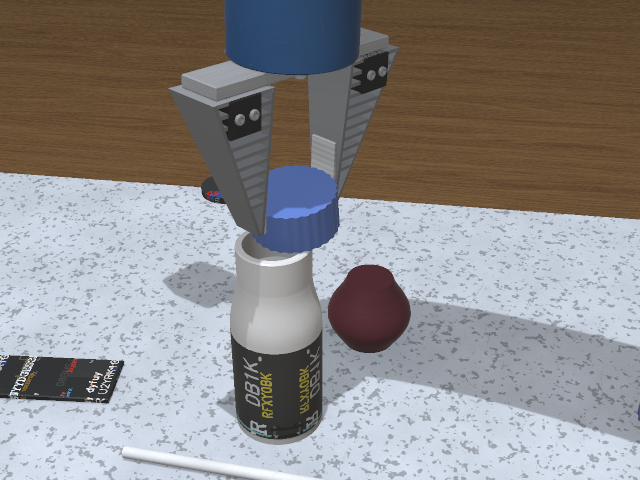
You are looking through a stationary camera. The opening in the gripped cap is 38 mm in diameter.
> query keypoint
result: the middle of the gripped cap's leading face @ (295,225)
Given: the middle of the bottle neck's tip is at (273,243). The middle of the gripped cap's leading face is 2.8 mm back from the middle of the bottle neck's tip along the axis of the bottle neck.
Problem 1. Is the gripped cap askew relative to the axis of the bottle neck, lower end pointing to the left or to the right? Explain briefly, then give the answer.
Lower end at (295,225)
20 mm back along its center line: (291,191)
If it were straight, that would be at (294,189)
The difference has a component of 3.0 px to the left
At about 2.13 px/mm, that's 3.0 / 2.13 = 1.4 mm
Its top leans asin(1.4 / 20) = 4° that way, so its lower end points to the right
Answer: right
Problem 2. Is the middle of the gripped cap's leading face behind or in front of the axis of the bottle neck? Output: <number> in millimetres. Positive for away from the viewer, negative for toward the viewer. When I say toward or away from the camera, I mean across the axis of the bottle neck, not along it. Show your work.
Lower end at (295,225), bottle neck at (273,243)
Gap along the axis ≈ 2.8 mm
Pushed straight on, it lands at (295,230)
Its miss has a component of 12.6 px away from the viewer
Scale that way ≈ 1.12 px/mm
Offset = 12.6 / 1.12 = 11.2 mm
Answer: 11.2
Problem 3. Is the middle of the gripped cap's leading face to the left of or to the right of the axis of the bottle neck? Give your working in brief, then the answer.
Lower end at (295,225), bottle neck at (273,243)
Gap along the axis ≈ 2.8 mm
Pushed straight on, it lands at (295,230)
Its miss has a component of 22.2 px to the right
Scale that way ≈ 2.09 px/mm
Offset = 22.2 / 2.09 = 10.6 mm
Answer: right
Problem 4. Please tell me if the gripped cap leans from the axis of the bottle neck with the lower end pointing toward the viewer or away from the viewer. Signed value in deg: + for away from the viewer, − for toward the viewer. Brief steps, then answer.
If it were straight, the gripped cap would be seen about 58° from end-on
It's seen about 53° from end-on
Its top leans 58 - 53 = 5° toward the viewer, so its lower end points away from the viewer
Answer: 5
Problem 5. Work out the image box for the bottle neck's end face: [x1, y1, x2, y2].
[236, 223, 310, 264]
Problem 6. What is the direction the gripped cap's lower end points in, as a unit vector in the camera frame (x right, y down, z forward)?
[0.07, 0.78, 0.62]
